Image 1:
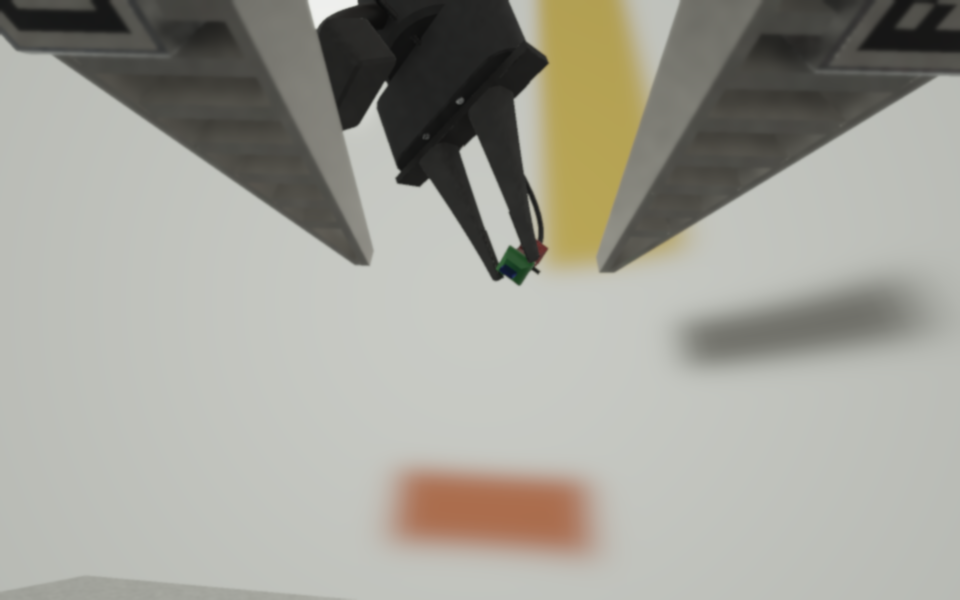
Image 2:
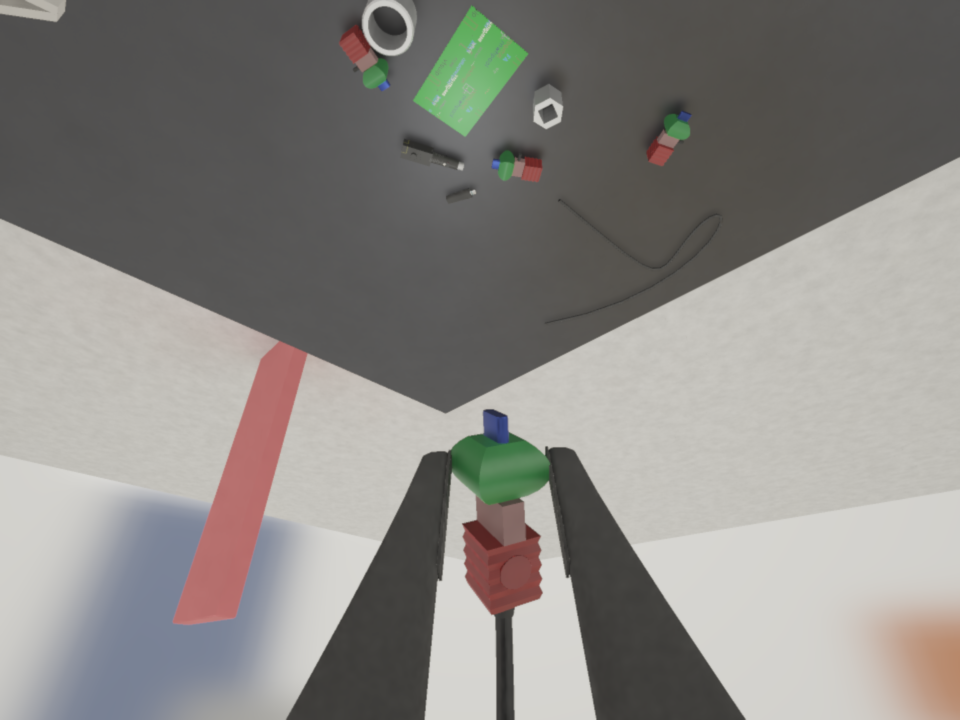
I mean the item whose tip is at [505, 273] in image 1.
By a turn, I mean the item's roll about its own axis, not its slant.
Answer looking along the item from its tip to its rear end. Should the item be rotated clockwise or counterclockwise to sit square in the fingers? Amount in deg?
clockwise, 25.8 degrees
